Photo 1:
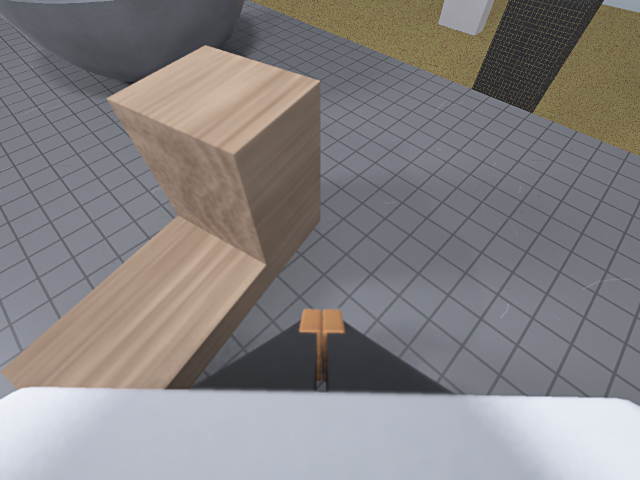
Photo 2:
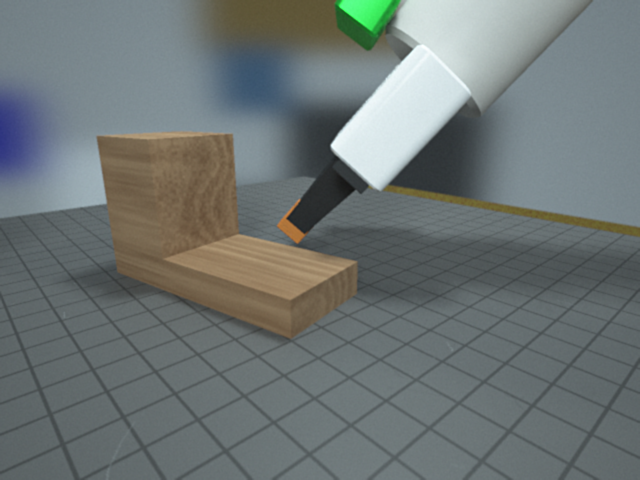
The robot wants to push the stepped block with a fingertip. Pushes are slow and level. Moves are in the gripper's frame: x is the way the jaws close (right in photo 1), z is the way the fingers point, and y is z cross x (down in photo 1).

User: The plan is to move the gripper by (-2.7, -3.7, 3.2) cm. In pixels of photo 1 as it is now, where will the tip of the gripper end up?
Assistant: (267, 229)

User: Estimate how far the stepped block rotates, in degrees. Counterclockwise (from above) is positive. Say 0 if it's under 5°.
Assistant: 19

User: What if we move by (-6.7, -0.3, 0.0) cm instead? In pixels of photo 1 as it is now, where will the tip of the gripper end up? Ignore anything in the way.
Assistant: (147, 321)

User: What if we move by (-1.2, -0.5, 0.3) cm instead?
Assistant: (291, 315)
